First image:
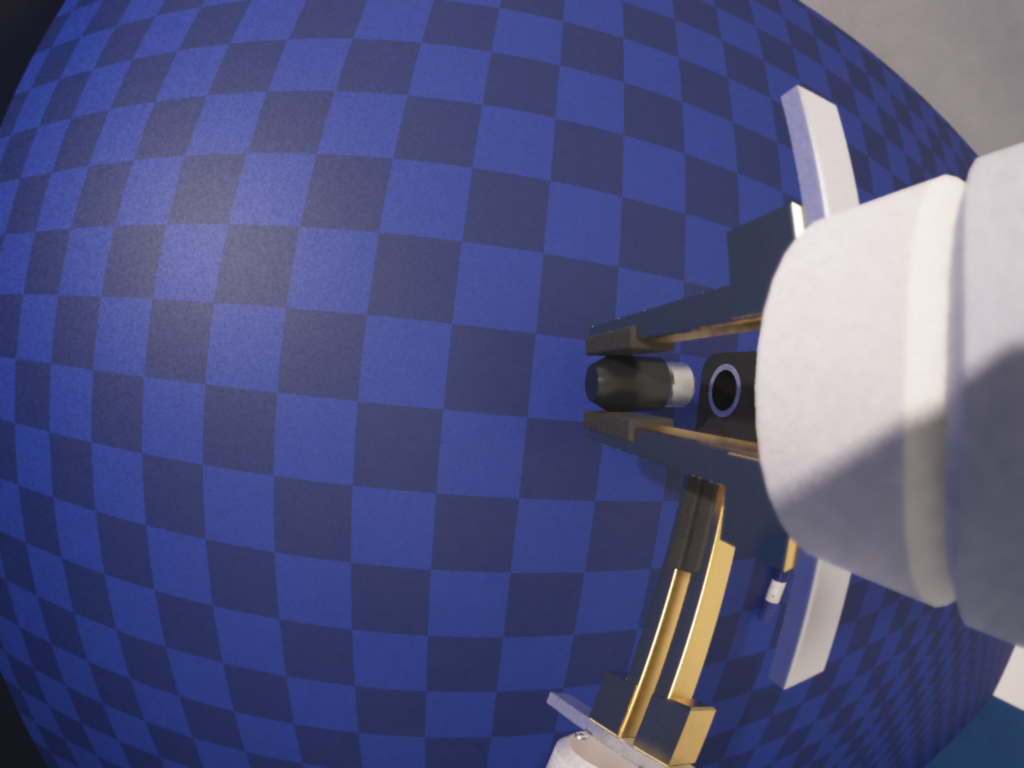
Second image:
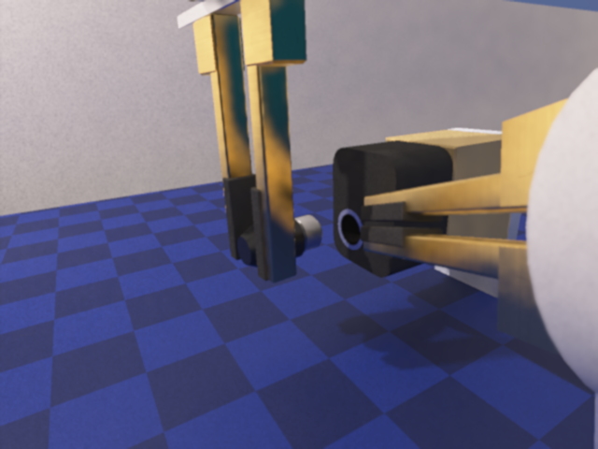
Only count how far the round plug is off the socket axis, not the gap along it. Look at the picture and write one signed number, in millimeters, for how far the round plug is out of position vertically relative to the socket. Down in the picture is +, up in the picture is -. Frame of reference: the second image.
-4.1 mm
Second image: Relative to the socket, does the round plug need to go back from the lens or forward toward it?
Back from the lens, 1.8 mm.
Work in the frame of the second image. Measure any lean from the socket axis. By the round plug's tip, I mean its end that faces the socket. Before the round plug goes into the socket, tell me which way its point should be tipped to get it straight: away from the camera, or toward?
Toward
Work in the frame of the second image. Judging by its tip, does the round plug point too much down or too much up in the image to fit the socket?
up
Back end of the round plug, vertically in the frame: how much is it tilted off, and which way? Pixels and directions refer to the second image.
1.8°, down
